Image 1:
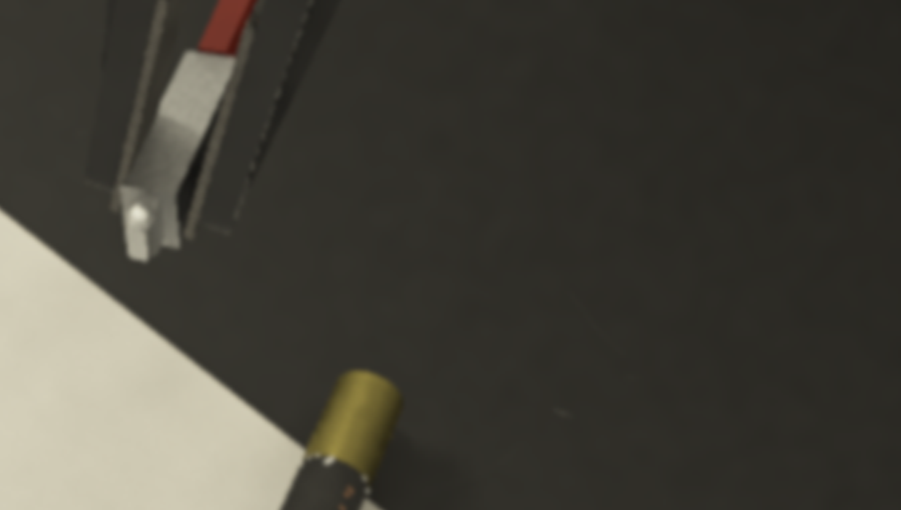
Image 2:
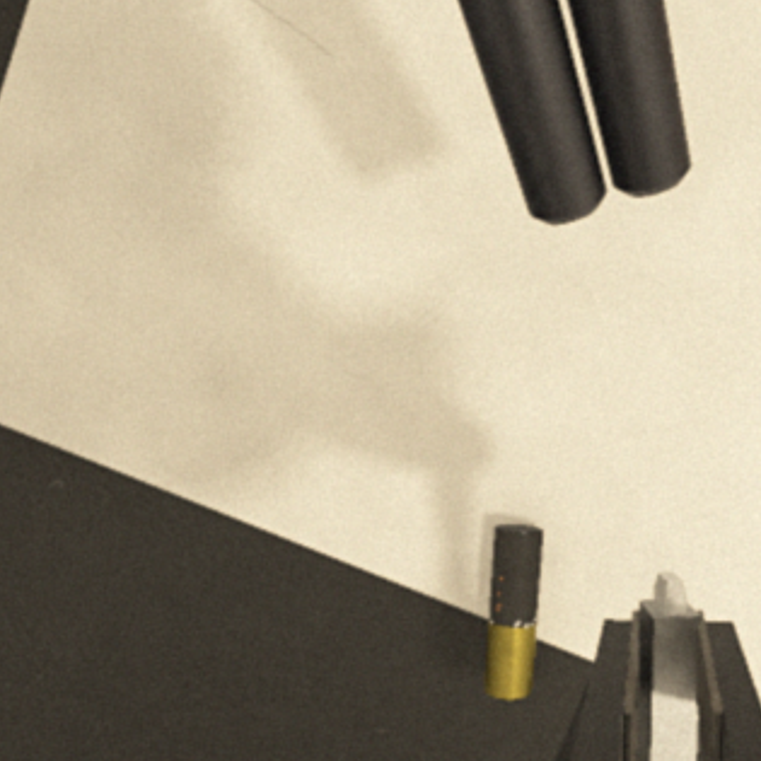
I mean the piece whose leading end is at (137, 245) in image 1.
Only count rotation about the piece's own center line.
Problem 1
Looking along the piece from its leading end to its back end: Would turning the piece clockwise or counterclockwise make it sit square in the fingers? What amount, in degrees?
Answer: 14° clockwise

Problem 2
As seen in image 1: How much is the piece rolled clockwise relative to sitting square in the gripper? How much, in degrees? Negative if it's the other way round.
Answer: -14
